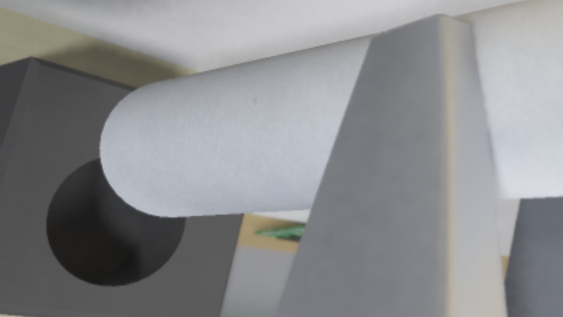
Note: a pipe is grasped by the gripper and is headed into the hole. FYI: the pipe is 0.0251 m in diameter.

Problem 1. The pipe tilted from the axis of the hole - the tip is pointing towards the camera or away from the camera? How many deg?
away, 2°
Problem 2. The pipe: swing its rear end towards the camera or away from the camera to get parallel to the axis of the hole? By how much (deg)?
away, 2°
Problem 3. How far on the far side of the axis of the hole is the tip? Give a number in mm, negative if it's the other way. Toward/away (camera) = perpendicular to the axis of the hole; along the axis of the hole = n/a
0
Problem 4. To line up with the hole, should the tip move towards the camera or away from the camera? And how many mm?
0 mm
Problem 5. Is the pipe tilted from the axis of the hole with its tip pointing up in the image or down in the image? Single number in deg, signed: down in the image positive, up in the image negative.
0
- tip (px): x=175, y=148
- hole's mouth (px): x=120, y=219
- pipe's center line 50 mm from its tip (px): x=339, y=125
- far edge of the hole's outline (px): x=185, y=210
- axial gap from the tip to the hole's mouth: 23 mm
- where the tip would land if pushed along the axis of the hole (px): x=113, y=157
